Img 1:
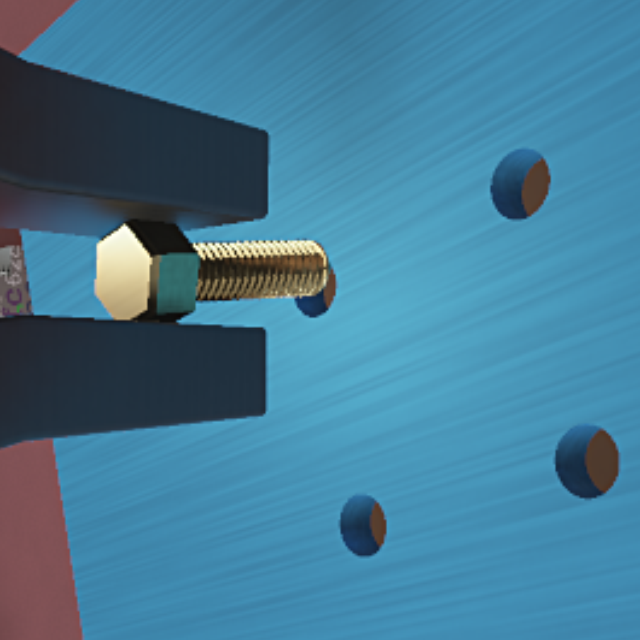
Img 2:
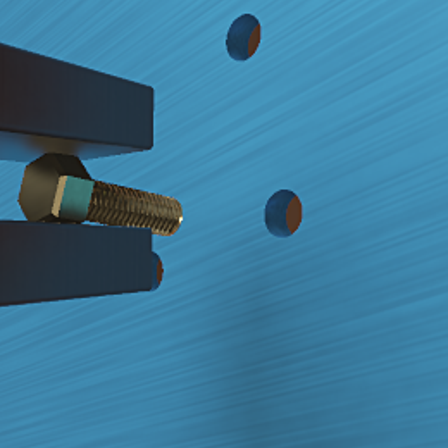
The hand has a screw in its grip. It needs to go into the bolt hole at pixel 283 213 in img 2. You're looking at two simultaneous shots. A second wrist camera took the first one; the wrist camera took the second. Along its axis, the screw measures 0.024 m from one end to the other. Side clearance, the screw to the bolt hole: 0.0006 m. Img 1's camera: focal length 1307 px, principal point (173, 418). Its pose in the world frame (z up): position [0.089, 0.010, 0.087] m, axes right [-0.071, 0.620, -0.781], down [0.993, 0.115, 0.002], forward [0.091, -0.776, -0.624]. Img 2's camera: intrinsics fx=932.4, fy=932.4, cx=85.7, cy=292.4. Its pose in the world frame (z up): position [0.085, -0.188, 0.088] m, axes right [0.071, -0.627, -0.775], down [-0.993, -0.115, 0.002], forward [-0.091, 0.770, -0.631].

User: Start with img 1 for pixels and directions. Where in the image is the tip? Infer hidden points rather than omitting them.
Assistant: (310, 267)
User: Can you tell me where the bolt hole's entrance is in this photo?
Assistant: (314, 287)
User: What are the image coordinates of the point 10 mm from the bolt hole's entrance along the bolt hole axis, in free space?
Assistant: (250, 281)
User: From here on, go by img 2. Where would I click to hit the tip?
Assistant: (169, 217)
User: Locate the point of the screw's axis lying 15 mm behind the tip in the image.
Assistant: (92, 200)
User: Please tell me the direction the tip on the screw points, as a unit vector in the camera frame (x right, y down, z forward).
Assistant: [0.77, 0.10, 0.63]
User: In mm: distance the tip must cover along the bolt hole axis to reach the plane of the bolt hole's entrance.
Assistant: 11.9 mm
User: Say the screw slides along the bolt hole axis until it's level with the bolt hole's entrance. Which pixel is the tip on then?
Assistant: (224, 220)
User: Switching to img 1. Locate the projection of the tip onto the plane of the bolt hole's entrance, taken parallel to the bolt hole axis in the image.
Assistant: (388, 275)
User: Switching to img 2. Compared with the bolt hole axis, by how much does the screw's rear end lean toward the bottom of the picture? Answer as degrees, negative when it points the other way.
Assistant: -6
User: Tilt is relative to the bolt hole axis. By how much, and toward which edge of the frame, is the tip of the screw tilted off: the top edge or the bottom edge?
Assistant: 6° toward the bottom edge
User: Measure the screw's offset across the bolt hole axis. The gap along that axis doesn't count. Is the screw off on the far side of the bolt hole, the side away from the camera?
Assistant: Yes
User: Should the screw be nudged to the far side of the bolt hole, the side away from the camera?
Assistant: No
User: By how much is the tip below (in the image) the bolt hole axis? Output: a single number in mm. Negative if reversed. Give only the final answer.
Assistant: 1.7
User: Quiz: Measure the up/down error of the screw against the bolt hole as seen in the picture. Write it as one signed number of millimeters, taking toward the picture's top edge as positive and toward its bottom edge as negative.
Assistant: -1.7 mm
